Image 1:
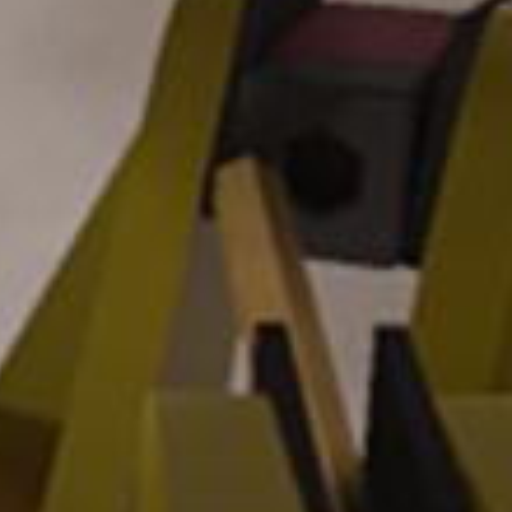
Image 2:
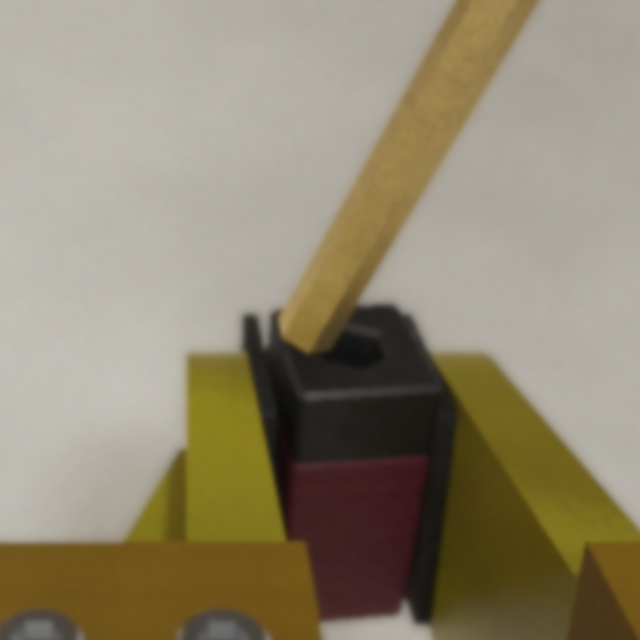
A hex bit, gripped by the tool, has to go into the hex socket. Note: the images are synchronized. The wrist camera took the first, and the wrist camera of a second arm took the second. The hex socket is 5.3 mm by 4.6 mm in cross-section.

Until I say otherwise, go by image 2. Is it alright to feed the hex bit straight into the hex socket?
Not yet. Swing the hex bit's tail end 20 degrees to the left, pivoting on its tip. Twist it 3 degrees anticlockwise, as seen from its tail end. Shift the hex bit 3.7 mm to the right and 2.0 mm further from the camera. Then push it straight in.
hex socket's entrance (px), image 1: (319, 174)
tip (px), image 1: (246, 186)
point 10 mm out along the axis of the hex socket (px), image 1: (282, 221)
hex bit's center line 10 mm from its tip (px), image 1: (263, 256)
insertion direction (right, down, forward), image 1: [0.35, -0.28, 0.89]
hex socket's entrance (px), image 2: (352, 344)
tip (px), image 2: (302, 336)
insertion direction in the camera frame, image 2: [-0.01, 0.86, 0.51]
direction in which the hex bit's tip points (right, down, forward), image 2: [-0.36, 0.77, 0.53]
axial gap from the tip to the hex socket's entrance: 1.6 mm
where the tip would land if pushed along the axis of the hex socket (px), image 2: (300, 354)
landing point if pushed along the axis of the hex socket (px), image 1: (252, 179)
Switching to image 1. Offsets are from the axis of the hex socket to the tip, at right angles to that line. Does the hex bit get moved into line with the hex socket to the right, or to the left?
right
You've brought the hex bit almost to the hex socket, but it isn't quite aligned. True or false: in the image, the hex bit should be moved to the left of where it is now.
False
